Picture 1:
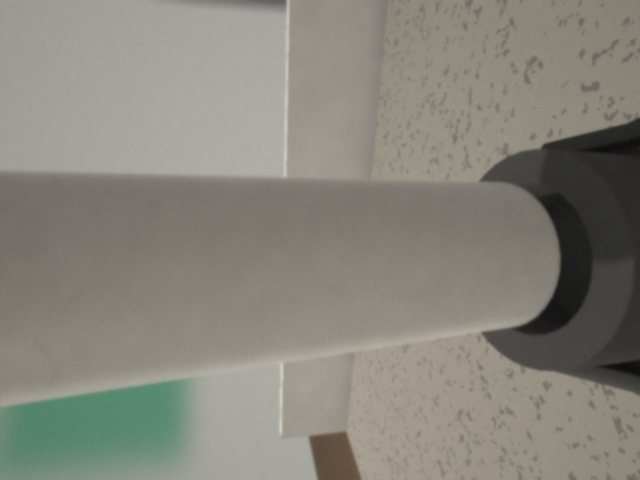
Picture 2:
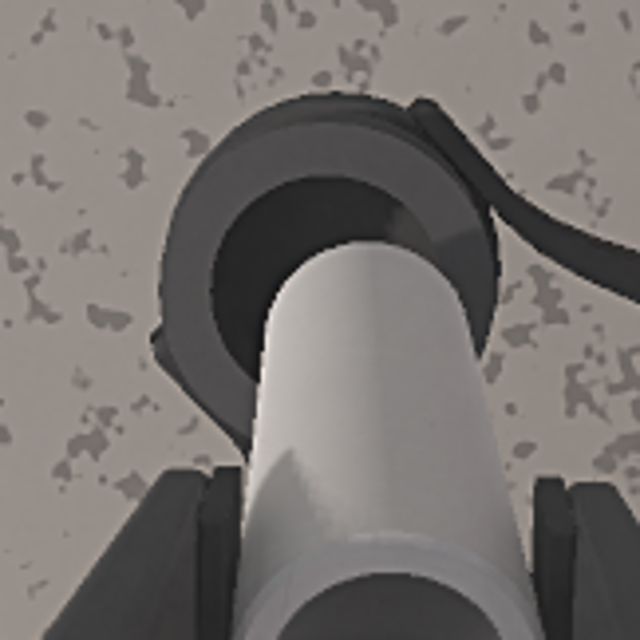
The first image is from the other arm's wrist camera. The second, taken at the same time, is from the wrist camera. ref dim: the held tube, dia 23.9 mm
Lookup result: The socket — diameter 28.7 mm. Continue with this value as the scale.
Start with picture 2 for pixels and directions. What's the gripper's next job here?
Tilt the held tube's rear end 5° toward the top of the picture, pivoting on its tip. Shift the held tube 5 mm left and 4 mm toward the top of the picture. Then guide it straight in.

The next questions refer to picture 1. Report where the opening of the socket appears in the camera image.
(522, 258)

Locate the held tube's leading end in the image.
(494, 254)

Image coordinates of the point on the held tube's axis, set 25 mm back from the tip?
(362, 263)

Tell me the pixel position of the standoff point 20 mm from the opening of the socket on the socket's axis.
(432, 261)

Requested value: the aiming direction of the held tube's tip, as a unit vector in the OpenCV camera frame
[0.92, -0.04, 0.38]

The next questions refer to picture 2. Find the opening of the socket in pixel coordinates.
(326, 292)

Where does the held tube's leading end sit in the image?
(367, 342)

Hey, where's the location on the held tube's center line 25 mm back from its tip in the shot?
(370, 399)

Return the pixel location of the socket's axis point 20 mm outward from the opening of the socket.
(320, 317)

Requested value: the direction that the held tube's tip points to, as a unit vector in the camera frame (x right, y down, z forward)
[-0.01, -0.26, 0.97]

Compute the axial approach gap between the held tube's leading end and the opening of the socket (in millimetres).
12

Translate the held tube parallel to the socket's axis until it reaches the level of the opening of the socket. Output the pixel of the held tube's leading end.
(368, 325)

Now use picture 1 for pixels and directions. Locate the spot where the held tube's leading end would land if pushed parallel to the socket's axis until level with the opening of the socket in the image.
(551, 253)

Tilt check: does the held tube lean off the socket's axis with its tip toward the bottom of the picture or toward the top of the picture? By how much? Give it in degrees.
2° up

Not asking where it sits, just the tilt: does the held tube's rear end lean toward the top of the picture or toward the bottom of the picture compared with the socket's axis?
Down
